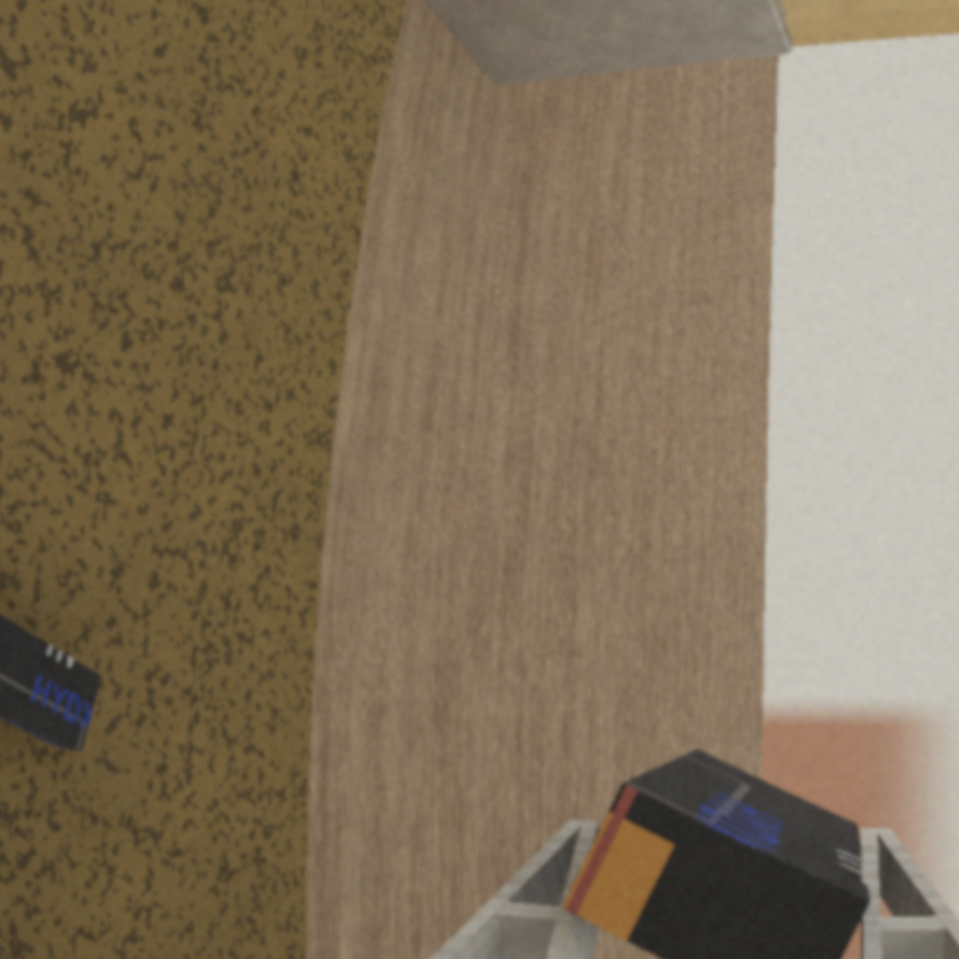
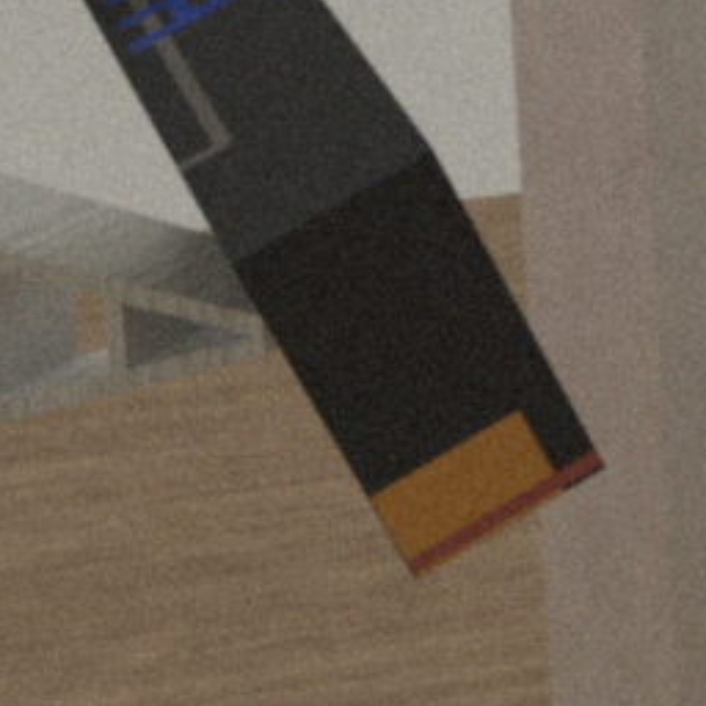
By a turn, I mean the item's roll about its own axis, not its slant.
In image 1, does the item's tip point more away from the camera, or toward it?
Away
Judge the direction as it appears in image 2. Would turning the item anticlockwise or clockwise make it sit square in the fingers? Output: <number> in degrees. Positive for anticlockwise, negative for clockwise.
-25
